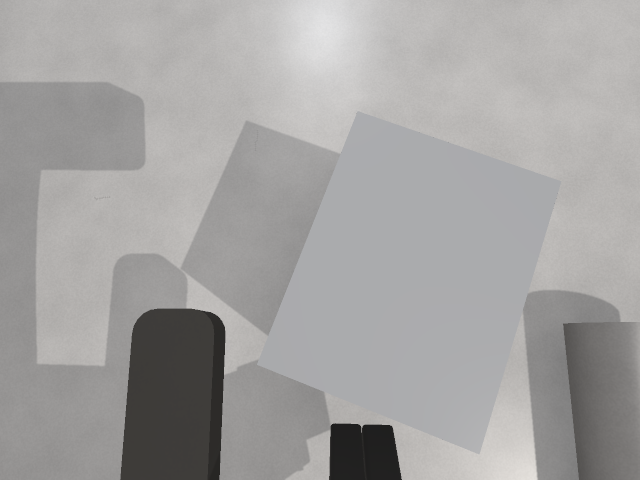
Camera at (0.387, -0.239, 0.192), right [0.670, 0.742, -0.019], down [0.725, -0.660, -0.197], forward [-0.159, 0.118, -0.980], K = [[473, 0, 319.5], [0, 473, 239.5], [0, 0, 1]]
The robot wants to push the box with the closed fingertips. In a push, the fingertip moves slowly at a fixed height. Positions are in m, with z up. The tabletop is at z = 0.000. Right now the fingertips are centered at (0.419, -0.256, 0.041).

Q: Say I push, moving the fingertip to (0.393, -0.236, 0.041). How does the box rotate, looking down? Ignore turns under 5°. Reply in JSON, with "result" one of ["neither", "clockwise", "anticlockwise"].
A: {"result": "clockwise"}

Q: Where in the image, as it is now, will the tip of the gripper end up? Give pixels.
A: (349, 344)

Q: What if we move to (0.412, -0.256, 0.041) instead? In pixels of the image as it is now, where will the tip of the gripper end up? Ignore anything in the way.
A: (343, 440)
